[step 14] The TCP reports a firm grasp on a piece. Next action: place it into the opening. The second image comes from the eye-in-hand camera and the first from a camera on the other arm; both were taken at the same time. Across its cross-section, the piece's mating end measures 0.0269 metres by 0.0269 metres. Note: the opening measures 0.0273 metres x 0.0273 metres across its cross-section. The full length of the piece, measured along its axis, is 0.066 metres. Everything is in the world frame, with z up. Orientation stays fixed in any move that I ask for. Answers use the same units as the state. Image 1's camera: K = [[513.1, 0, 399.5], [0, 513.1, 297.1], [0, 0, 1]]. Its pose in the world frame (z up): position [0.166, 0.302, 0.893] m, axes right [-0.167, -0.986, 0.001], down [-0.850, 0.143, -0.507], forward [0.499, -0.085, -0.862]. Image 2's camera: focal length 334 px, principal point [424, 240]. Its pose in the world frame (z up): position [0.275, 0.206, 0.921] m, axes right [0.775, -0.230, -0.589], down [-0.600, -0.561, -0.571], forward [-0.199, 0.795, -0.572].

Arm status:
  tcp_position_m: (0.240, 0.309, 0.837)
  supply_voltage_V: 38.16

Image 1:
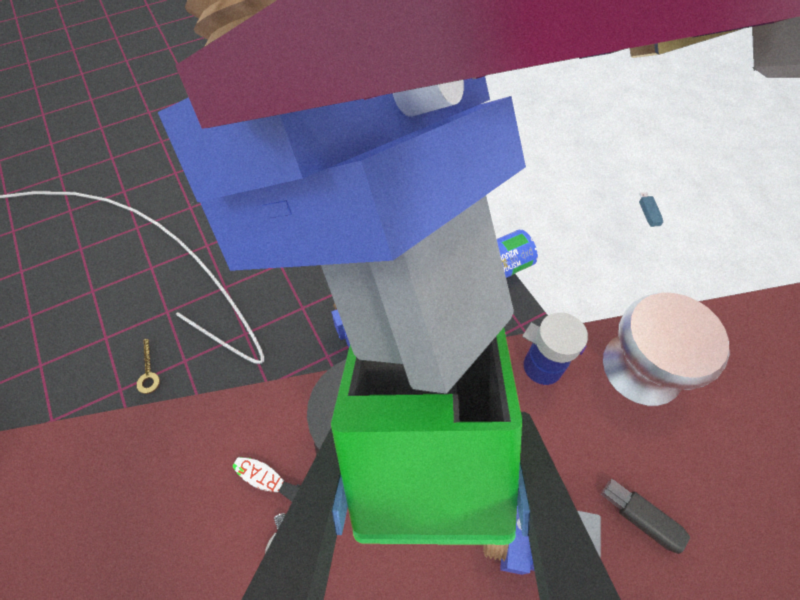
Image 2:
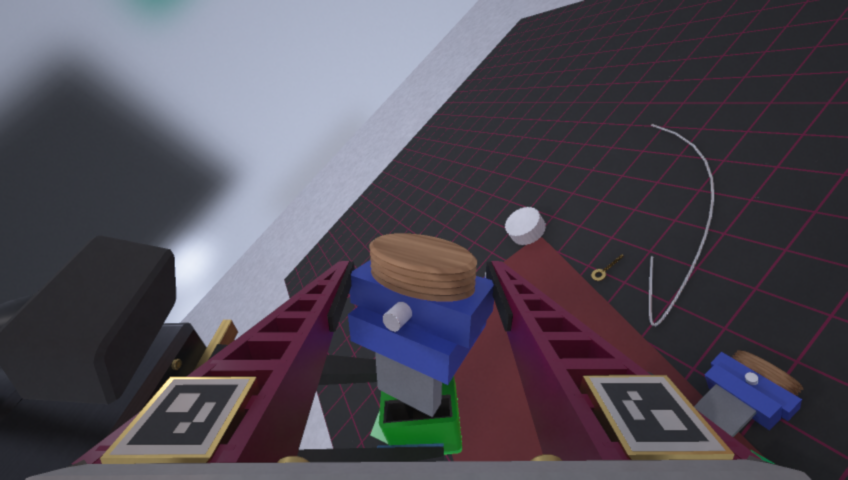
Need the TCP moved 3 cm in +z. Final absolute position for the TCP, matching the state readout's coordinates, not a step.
(0.240, 0.309, 0.867)
